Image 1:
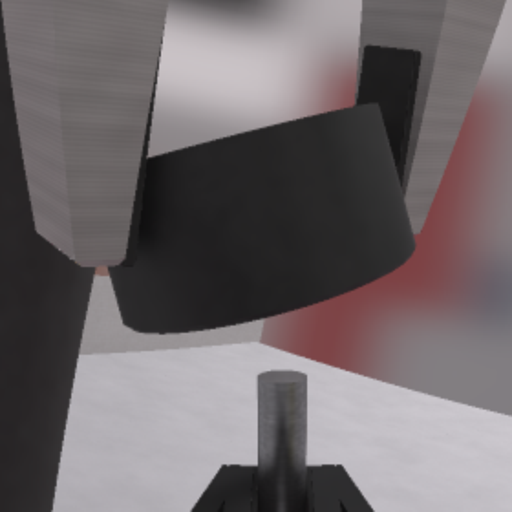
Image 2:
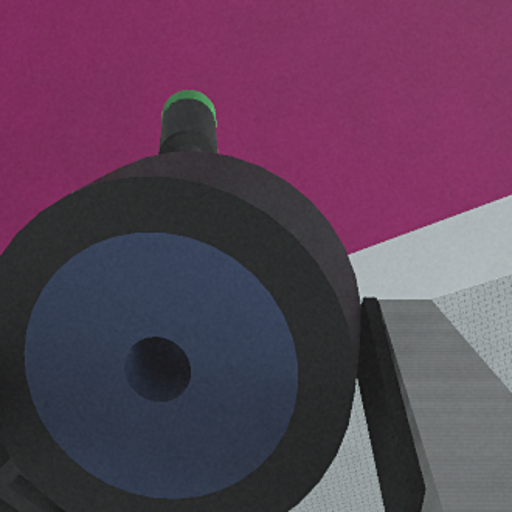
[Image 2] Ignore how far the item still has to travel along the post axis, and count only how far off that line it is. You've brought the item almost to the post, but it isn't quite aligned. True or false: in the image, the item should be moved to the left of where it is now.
True
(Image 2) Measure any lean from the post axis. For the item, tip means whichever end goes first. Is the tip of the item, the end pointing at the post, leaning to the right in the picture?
Yes
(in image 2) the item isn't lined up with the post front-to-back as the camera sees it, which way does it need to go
back, away from the camera
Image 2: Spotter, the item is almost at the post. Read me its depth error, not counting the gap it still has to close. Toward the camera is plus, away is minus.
+3.9 mm
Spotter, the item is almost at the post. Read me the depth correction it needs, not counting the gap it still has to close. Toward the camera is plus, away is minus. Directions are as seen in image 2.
-3.9 mm
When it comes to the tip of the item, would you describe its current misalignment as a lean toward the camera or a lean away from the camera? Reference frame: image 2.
Away
